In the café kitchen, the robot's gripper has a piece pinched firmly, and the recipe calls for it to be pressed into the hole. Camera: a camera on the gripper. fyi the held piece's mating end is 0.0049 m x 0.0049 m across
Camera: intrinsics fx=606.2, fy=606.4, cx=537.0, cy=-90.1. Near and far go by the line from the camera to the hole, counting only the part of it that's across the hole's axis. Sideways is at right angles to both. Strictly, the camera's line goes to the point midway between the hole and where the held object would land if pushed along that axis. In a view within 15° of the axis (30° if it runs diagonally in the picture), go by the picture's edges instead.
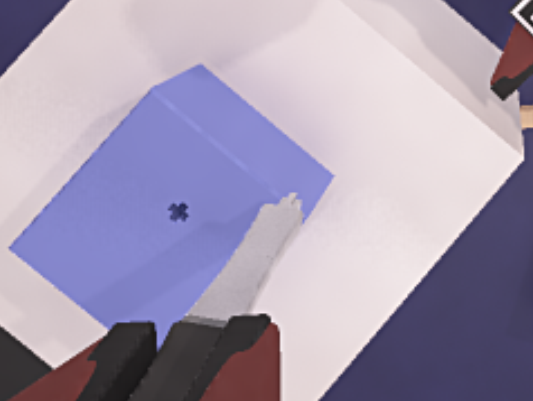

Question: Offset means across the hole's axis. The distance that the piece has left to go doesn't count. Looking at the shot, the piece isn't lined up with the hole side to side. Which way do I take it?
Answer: Left
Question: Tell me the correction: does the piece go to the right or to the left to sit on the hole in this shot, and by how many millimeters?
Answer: To the left, 20 millimeters
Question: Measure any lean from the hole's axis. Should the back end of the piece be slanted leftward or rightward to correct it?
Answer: It should be slanted leftward.
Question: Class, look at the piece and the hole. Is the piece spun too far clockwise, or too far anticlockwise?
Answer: anticlockwise
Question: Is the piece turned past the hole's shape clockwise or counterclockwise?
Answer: counterclockwise
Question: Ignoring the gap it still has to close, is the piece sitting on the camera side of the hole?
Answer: Yes
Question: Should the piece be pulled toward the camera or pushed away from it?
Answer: pushed
